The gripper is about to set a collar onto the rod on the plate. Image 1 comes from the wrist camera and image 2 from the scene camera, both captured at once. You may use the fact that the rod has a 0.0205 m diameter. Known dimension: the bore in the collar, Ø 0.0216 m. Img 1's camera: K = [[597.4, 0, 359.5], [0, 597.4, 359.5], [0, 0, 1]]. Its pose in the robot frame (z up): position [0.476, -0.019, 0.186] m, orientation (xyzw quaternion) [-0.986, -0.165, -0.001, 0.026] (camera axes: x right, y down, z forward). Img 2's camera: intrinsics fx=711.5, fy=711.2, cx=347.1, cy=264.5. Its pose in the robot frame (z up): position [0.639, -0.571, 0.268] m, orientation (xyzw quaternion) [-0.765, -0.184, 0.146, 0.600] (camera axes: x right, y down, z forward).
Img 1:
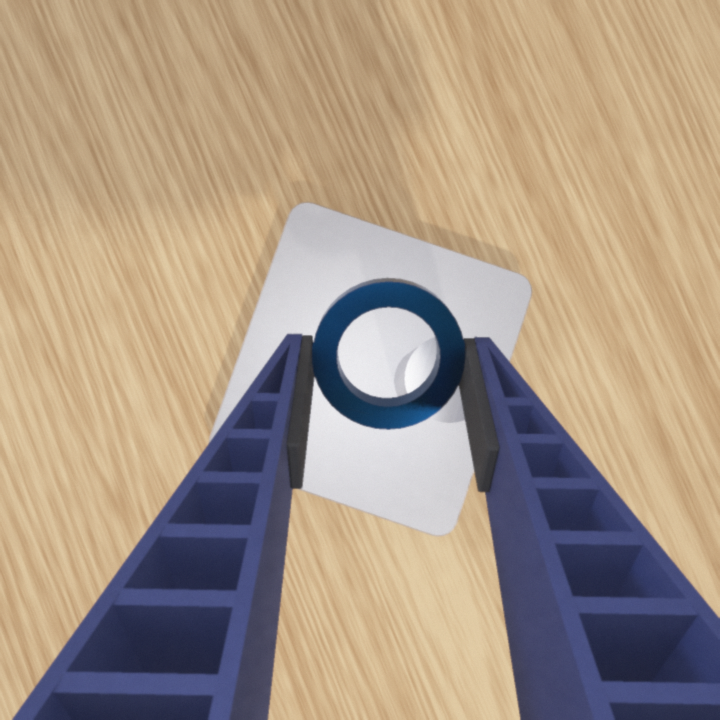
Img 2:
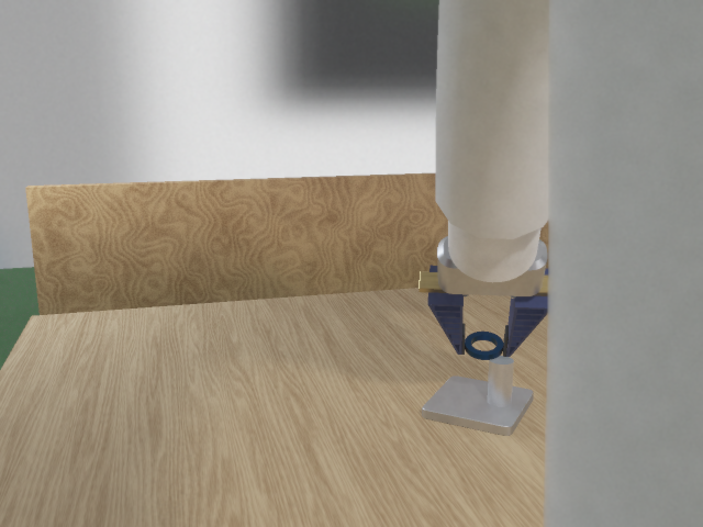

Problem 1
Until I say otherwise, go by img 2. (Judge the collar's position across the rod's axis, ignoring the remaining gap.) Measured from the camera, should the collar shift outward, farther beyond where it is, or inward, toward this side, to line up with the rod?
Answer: Inward
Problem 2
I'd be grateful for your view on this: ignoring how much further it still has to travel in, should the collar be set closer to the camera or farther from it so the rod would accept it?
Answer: closer
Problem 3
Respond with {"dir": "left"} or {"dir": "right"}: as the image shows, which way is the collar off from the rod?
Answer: {"dir": "left"}
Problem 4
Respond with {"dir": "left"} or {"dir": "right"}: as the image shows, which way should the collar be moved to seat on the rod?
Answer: {"dir": "right"}
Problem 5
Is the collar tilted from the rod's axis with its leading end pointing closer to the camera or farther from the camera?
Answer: farther
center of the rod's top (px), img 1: (449, 378)
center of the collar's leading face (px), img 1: (387, 351)
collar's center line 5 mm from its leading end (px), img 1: (388, 357)
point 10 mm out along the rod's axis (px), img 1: (456, 377)
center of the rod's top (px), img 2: (501, 360)
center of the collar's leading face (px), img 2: (483, 348)
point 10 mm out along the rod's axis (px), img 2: (502, 348)
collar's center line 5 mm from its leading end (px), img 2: (484, 343)
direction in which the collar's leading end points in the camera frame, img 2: [0.06, 0.85, 0.53]
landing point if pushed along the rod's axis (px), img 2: (483, 356)
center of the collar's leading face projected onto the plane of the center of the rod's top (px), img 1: (385, 353)
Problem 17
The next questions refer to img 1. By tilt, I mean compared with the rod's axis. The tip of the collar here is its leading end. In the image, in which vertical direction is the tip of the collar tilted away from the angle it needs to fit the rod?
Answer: Up
